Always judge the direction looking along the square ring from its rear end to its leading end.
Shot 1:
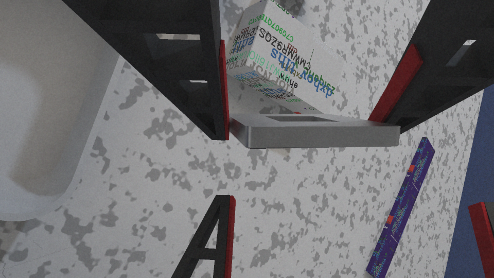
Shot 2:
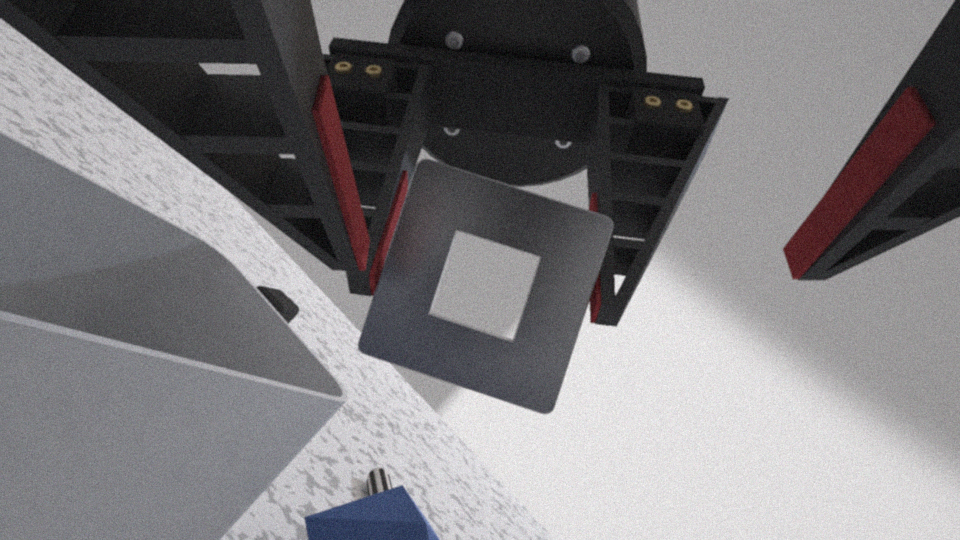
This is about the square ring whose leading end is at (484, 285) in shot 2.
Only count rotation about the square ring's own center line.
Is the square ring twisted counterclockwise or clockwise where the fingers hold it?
counterclockwise
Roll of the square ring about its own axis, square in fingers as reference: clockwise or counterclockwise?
counterclockwise
